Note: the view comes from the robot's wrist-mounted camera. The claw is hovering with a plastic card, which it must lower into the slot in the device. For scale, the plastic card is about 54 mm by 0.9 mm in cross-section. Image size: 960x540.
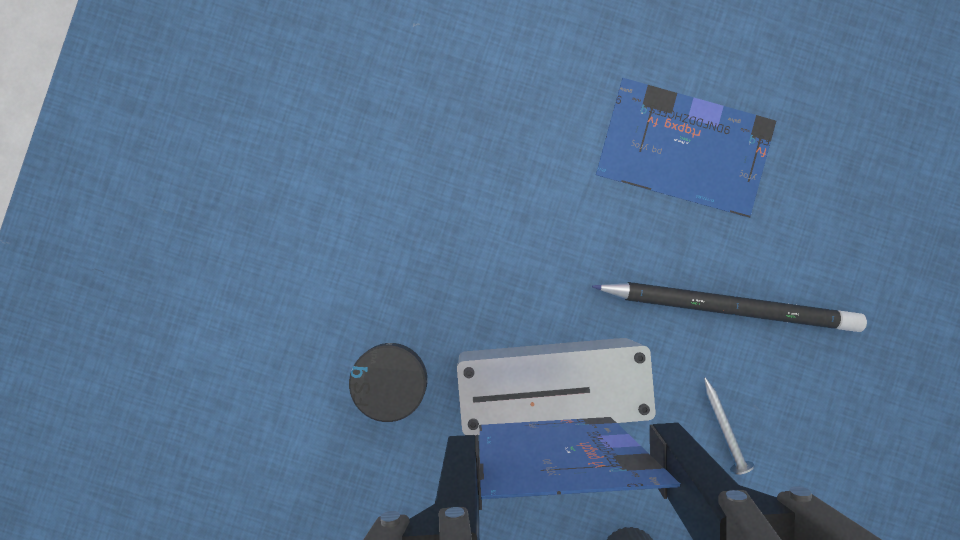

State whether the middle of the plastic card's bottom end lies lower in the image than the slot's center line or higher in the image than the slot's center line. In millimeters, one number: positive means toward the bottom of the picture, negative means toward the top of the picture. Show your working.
Tip at (544, 421), slot at (531, 395)
Gap along the axis ≈ 40.5 mm
Pushed straight in, it lands at (534, 401)
Its miss has a component of 6.1 px toward the bottom of the picture
Scale that way ≈ 2.1 px/mm
Offset = 6.1 / 2.1 = 2.9 mm
Final answer: 2.9

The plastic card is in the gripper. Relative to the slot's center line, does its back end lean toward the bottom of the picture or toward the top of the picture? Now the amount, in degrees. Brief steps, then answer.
Tip at (544, 421)
50 mm back along its center line: (562, 455)
If it were straight, that would be at (563, 458)
The difference has a component of 3.7 px toward the top of the picture
At about 3.05 px/mm, that's 3.7 / 3.05 = 1.2 mm
Its back end leans asin(1.2 / 50) = 1° that way, so its tip points toward the bottom of the picture
Final answer: 1° up

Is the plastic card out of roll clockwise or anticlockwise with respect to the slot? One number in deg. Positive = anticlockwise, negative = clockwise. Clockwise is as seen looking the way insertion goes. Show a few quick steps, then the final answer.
Across its tip, its midline runs from (482, 425) to (607, 418)
Matched to the slot, that would run from (482, 427) to (607, 416)
So it's rolled about 1° clockwise
Final answer: -1

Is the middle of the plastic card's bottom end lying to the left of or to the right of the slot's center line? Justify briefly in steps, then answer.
Tip at (544, 421), slot at (531, 395)
Gap along the axis ≈ 40.5 mm
Pushed straight in, it lands at (534, 401)
Its miss has a component of 3.4 px to the right
Scale that way ≈ 2.1 px/mm
Offset = 3.4 / 2.1 = 1.6 mm
Final answer: Right

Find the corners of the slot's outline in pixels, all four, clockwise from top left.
(472, 397), (589, 387), (590, 392), (473, 402)

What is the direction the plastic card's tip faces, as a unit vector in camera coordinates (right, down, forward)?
[-0.01, 0.03, 1.00]

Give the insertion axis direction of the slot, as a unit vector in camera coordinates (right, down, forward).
[-0.01, 0.00, 1.00]
